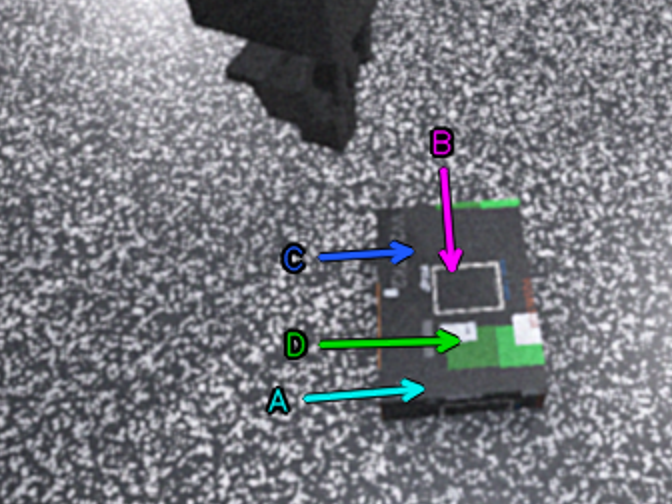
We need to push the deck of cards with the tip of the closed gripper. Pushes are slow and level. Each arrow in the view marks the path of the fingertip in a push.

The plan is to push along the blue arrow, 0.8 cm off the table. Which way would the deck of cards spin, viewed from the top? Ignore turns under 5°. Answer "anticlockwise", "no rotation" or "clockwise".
clockwise
